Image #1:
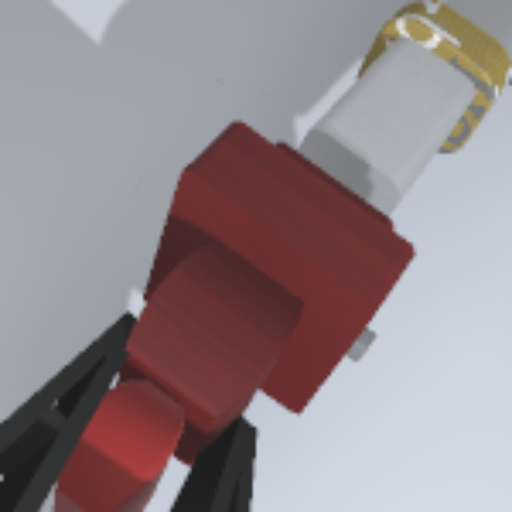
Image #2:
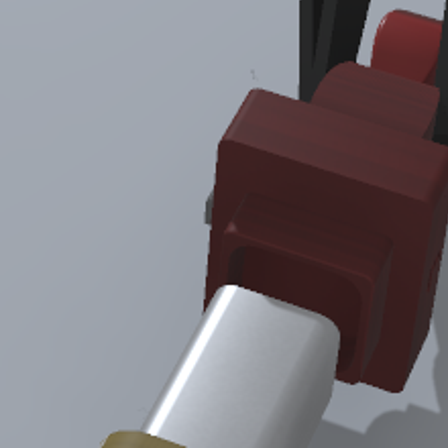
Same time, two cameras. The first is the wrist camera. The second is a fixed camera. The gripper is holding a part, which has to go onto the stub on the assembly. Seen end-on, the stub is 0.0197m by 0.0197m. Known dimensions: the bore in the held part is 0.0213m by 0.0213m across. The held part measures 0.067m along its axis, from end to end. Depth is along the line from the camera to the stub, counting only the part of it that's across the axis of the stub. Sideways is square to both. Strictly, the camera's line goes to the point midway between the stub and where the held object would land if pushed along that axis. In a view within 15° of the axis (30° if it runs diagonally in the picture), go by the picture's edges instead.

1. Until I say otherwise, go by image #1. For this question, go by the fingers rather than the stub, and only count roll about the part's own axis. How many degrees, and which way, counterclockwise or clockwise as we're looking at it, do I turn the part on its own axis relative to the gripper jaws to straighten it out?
18.6 degrees clockwise
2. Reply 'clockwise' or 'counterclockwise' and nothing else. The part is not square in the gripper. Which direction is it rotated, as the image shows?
counterclockwise
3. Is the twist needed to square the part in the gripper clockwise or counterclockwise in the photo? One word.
clockwise
